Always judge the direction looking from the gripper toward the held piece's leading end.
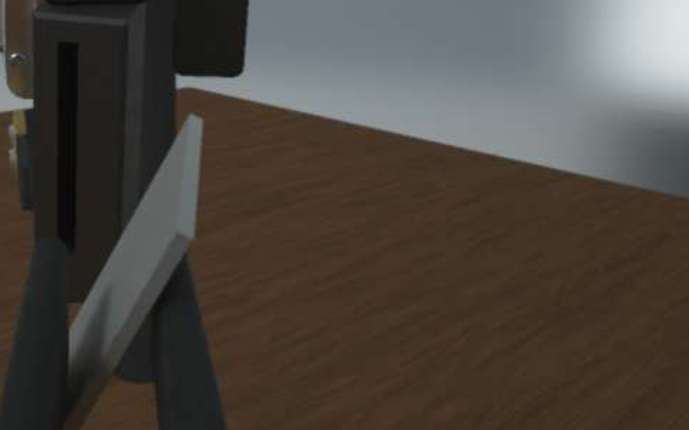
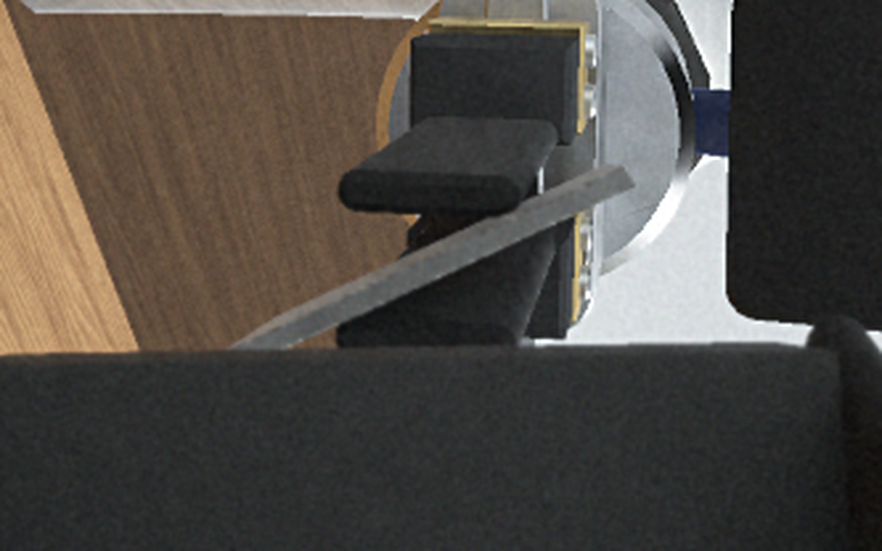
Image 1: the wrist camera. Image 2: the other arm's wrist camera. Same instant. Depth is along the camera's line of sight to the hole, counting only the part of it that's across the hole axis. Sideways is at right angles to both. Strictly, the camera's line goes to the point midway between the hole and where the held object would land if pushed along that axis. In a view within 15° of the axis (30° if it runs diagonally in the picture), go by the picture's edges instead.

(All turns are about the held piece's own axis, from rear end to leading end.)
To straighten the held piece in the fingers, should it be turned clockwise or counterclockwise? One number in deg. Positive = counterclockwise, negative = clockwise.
+26
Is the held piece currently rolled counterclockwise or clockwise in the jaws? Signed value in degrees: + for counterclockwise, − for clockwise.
-26
